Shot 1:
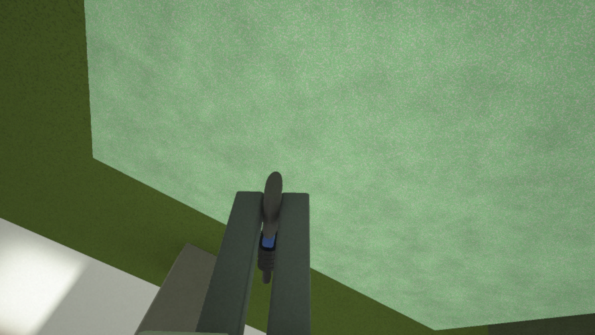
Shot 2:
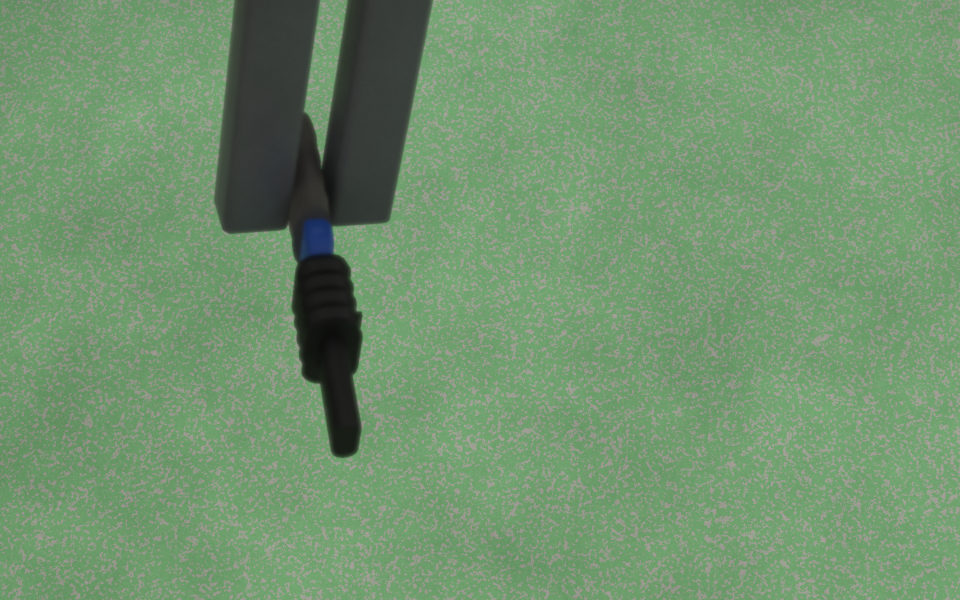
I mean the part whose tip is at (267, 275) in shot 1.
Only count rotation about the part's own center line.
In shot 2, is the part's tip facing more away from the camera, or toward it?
Toward
